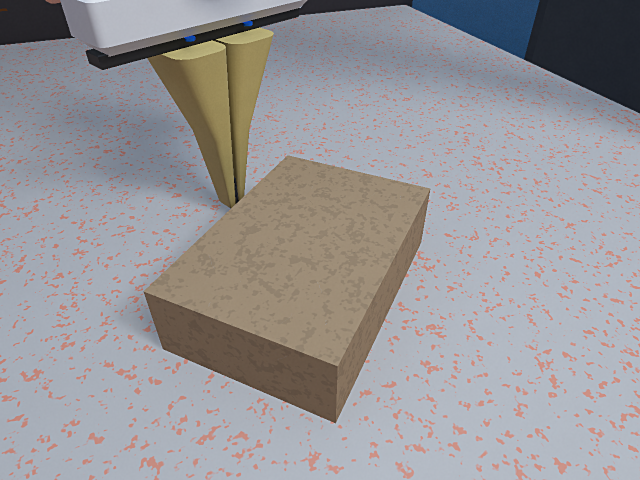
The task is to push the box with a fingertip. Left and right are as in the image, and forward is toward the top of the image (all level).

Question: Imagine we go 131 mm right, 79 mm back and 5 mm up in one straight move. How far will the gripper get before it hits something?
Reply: About 19 mm
